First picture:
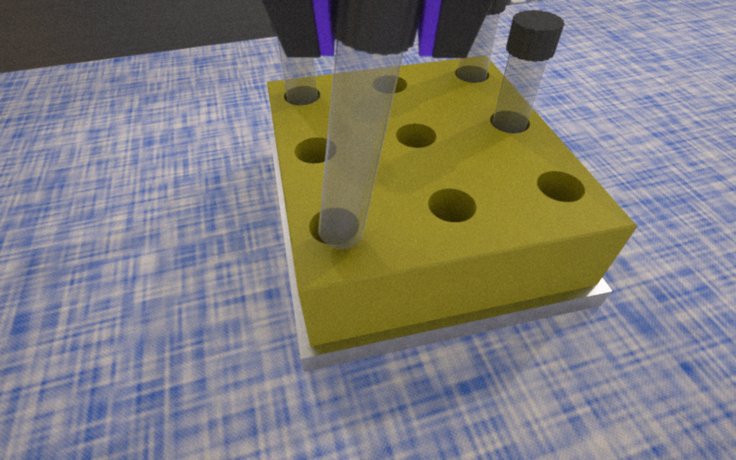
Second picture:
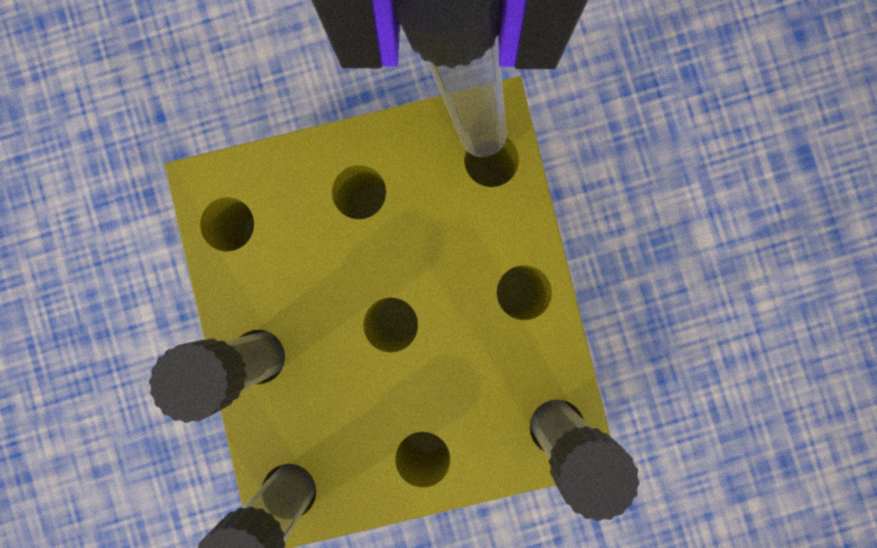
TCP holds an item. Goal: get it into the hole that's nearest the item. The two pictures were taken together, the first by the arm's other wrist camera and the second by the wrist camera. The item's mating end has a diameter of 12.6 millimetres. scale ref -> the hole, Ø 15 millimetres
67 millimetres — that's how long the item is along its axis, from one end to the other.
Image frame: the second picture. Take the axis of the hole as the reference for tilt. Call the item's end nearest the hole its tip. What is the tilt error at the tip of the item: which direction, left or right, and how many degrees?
Right, 9°
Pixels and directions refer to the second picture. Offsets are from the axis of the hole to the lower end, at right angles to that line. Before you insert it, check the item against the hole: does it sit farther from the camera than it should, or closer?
Farther
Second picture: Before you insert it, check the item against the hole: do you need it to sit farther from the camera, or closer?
Closer
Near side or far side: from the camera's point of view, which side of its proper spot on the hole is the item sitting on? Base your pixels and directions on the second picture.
Far side
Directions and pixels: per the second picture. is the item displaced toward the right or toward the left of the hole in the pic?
toward the left
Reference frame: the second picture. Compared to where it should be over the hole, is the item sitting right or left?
left
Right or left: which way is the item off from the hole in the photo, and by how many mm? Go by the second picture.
Left, 4.0 mm
